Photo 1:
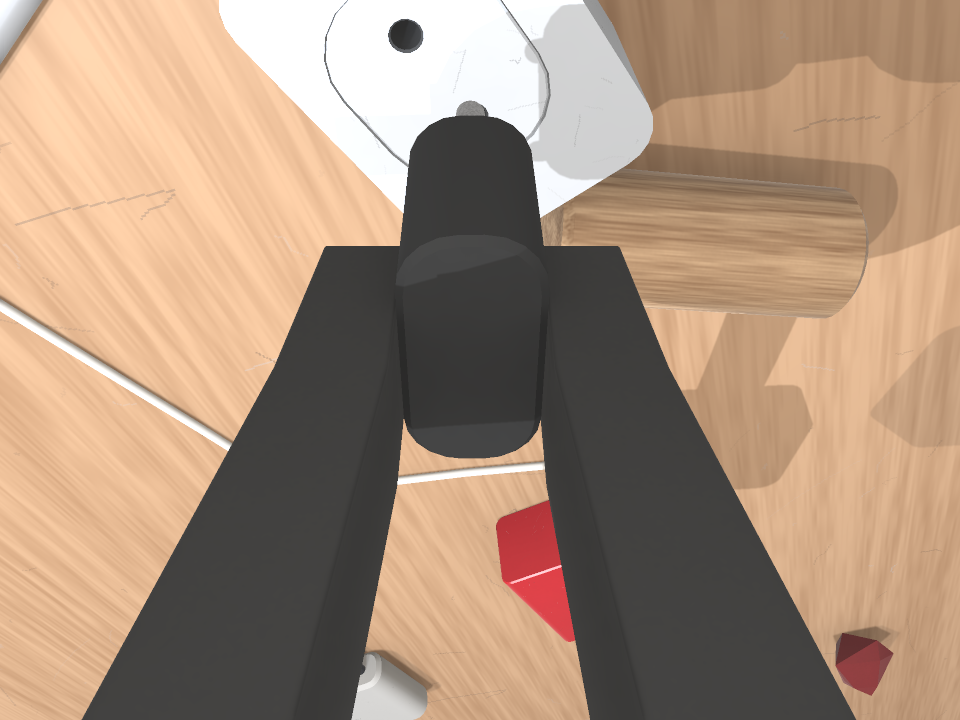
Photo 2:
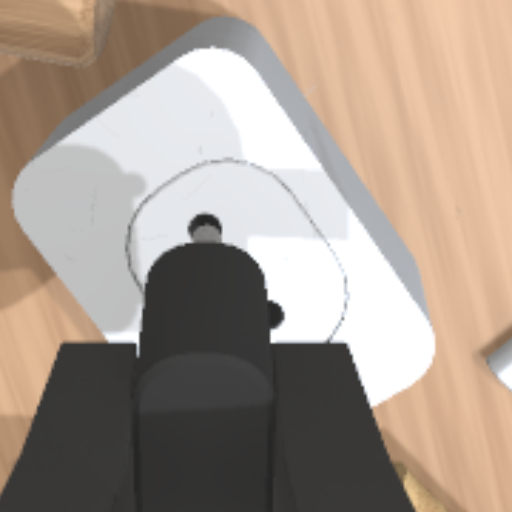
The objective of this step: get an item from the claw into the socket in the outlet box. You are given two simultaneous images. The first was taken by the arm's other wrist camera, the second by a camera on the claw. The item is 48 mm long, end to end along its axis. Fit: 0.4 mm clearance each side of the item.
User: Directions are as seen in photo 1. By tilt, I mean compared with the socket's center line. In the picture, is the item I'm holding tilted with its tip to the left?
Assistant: No

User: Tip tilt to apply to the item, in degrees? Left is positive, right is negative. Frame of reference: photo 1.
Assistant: +3.7°

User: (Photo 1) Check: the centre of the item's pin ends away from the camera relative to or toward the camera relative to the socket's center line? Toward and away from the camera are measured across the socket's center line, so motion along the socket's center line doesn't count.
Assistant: away

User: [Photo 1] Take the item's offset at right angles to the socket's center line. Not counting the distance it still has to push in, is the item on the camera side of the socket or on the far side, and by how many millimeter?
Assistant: On the far side, 5 mm.

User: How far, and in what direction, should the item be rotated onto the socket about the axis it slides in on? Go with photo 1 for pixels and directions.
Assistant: 35.6 degrees counterclockwise

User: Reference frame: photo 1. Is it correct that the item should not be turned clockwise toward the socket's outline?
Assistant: Yes

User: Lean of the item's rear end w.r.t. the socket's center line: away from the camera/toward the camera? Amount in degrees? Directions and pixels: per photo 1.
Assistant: toward, 6.3 degrees

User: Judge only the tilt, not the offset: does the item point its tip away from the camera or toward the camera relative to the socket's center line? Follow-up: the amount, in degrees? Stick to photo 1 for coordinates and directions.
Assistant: away, 6.3 degrees
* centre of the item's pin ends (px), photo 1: x=470, y=169
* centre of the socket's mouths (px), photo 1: x=440, y=78
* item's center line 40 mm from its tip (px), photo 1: x=472, y=322
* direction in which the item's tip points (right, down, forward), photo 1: [-0.01, -0.64, 0.77]
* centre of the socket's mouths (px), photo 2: x=236, y=272
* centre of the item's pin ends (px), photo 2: x=206, y=292
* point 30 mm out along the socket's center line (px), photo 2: x=225, y=344
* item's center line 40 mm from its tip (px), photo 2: x=204, y=440
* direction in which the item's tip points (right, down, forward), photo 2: [0.01, -0.44, 0.90]
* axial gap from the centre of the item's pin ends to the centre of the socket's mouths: 21 mm
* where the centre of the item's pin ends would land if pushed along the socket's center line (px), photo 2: x=216, y=246
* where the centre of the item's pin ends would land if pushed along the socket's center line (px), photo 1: x=461, y=102
